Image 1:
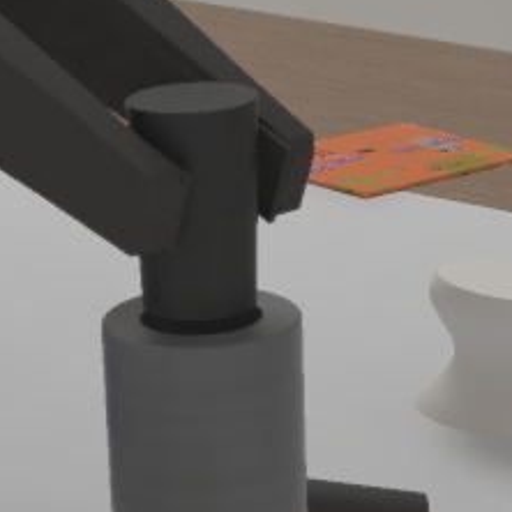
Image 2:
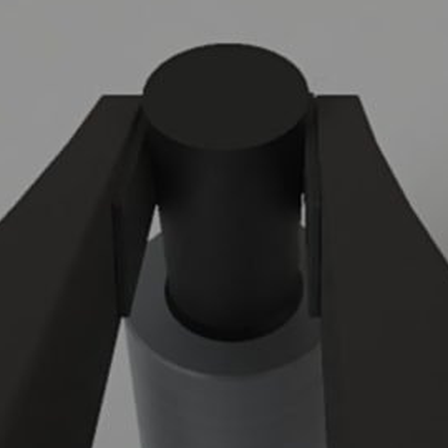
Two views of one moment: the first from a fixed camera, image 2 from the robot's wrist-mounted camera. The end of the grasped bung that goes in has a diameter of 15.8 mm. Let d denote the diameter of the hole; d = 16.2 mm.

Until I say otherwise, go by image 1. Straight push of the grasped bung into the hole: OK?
Yes. It's lined up and straight, so push it straight in.
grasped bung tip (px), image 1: (199, 302)
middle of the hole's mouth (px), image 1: (200, 315)
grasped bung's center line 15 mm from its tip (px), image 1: (195, 192)
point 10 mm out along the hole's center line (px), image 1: (197, 242)
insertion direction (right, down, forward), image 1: [0.09, 0.94, 0.33]
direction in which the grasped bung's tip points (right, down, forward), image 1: [0.09, 0.94, 0.33]
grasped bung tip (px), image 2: (233, 277)
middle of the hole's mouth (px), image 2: (234, 286)
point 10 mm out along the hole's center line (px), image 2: (231, 227)
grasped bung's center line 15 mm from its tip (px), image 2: (229, 183)
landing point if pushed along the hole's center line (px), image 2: (233, 287)
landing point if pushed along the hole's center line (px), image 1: (200, 315)

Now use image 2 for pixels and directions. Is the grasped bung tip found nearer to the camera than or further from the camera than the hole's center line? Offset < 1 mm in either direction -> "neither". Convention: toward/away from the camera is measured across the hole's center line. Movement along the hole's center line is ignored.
neither
